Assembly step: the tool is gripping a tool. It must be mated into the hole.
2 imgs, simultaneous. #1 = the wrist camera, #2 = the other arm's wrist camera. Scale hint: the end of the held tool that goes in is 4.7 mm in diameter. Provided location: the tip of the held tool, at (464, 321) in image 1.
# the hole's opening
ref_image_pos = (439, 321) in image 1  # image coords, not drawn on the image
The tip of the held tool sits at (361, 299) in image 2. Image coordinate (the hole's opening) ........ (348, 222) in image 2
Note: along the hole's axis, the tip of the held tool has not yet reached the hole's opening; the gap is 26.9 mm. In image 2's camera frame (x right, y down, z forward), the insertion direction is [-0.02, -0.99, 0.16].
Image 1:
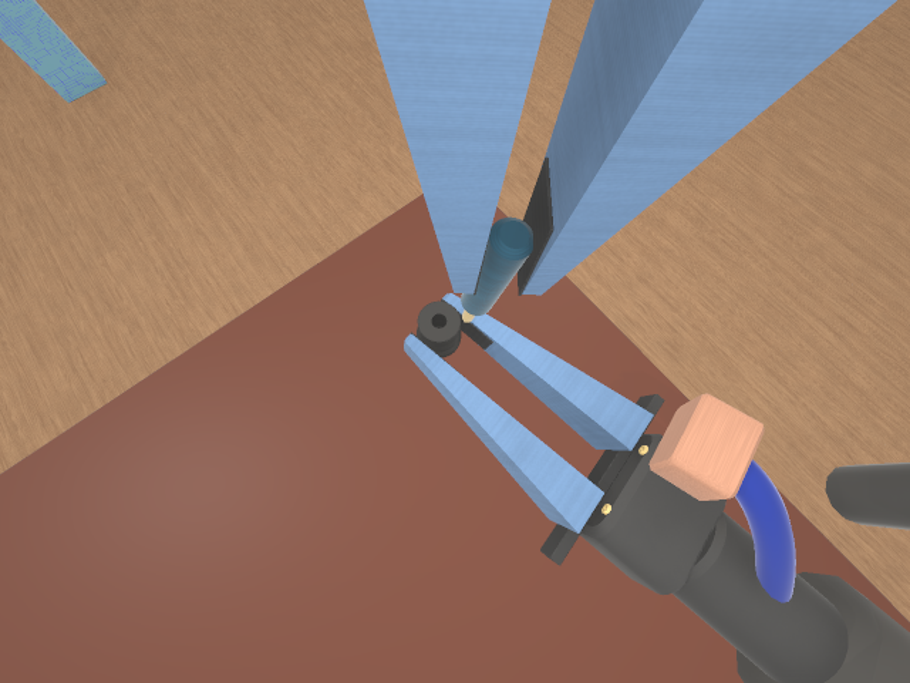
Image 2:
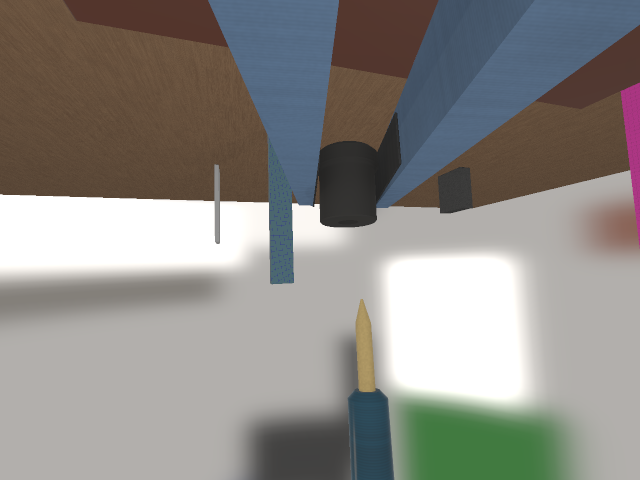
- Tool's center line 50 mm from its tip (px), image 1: (491, 275)
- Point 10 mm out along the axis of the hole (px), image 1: (439, 313)
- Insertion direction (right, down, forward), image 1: [-0.04, 0.29, 0.96]
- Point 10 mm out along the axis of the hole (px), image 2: (349, 249)
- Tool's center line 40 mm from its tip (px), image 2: (370, 452)
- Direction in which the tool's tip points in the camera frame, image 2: [-0.02, -0.96, 0.27]
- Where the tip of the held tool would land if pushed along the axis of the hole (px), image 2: (358, 212)
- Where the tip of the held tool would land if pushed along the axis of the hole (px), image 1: (461, 340)

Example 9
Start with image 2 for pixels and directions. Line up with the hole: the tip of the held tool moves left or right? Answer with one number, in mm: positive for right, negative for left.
-3.5

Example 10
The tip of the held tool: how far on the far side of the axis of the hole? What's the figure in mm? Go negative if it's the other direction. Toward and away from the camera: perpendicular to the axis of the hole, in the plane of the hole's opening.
-13.7

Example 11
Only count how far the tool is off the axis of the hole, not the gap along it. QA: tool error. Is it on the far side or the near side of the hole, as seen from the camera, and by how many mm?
Near side, 13.7 mm

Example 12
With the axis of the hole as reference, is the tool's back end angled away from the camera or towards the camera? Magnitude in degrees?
Towards, 6.3 deg

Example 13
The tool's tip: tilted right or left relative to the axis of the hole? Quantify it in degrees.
Left, 1.1 deg

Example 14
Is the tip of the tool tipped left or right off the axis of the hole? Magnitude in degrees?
Left, 1.1 deg
